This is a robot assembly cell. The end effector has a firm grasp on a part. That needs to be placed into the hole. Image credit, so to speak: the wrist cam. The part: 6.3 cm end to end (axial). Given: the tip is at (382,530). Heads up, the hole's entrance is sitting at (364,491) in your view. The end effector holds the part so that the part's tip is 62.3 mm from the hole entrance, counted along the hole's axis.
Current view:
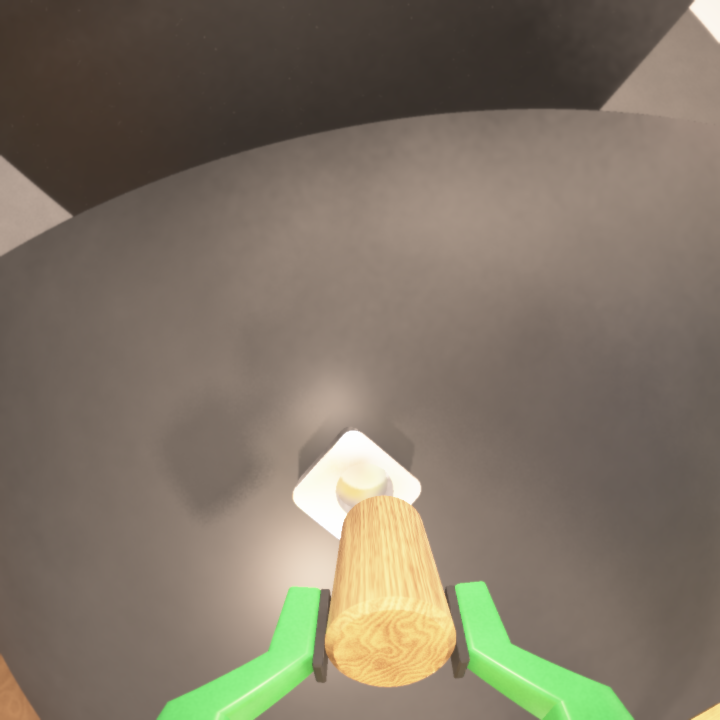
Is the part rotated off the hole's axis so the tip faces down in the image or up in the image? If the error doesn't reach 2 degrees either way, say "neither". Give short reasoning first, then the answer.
Tip at (382,530)
50 mm back along its center line: (388,617)
If it were straight, that would be at (409,591)
The difference has a component of 26.5 px down in the image
At about 3.54 px/mm, that's 26.5 / 3.54 = 7.5 mm
Its rear end leans asin(7.5 / 50) = 9° that way, so its tip points up in the image
Answer: up

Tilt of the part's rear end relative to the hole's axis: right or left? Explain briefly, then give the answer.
Tip at (382,530)
50 mm back along its center line: (388,617)
If it were straight, that would be at (409,591)
The difference has a component of 19.6 px left
At about 4.23 px/mm, that's 19.6 / 4.23 = 4.6 mm
Its rear end leans asin(4.6 / 50) = 5° that way, so its tip points right
Answer: left

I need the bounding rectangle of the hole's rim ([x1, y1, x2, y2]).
[335, 463, 393, 519]

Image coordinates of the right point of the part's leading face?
(416,530)

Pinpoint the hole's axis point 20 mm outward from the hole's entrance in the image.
(368,500)

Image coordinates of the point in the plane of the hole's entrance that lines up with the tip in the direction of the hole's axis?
(366,493)

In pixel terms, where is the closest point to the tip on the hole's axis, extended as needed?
(380,527)

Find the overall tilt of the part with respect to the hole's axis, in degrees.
10 degrees
